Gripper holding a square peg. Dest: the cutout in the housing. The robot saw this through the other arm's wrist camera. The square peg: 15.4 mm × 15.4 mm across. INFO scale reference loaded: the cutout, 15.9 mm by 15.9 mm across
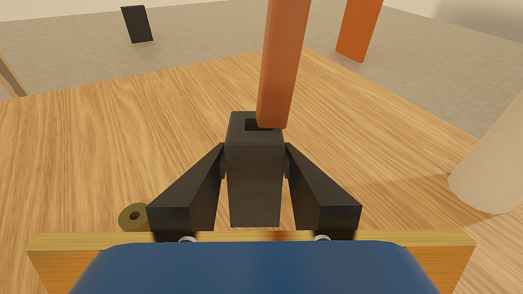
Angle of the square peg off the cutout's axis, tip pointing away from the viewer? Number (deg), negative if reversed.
3
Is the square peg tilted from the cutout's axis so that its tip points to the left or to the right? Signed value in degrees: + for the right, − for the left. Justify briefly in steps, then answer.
Tip at (270, 122)
50 mm back along its center line: (285, 22)
If it were straight, that would be at (273, 20)
The difference has a component of 11.7 px to the right
At about 2.27 px/mm, that's 11.7 / 2.27 = 5.2 mm
Its tail end leans asin(5.2 / 50) = 6° that way, so its tip points to the left
=> -6
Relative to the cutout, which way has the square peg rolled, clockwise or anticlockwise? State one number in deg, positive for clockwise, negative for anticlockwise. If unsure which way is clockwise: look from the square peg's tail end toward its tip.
-5
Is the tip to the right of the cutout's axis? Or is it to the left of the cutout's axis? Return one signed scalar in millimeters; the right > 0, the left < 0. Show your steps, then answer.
Tip at (270, 122), cutout at (259, 124)
Gap along the axis ≈ 1.2 mm
Pushed straight in, it lands at (270, 124)
Its miss has a component of 11.1 px to the right
Scale that way ≈ 1.8 px/mm
Offset = 11.1 / 1.8 = 6.2 mm
=> 6.2
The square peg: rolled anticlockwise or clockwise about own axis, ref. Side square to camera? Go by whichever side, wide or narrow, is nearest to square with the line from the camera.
Anticlockwise
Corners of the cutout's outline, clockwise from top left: (245, 118), (272, 118), (274, 130), (244, 131)
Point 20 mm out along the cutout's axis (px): (259, 89)
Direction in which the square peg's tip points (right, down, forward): [-0.11, 0.82, 0.56]
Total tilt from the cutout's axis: 7°
